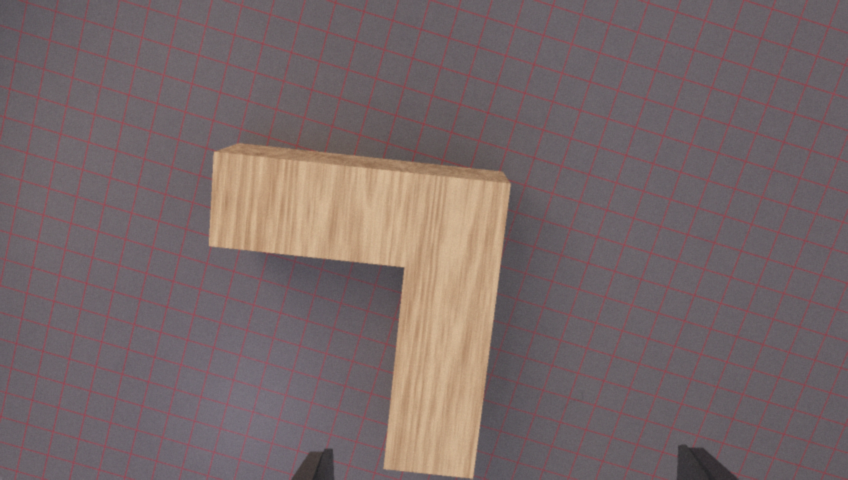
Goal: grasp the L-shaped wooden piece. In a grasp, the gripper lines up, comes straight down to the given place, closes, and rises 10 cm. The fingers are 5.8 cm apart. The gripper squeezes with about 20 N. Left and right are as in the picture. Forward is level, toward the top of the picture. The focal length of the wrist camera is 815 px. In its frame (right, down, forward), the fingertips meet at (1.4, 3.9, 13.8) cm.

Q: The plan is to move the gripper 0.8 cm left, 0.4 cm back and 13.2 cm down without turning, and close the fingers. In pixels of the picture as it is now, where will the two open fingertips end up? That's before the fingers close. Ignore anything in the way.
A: (359, 291) and (535, 289)

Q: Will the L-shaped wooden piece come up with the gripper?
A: Yes
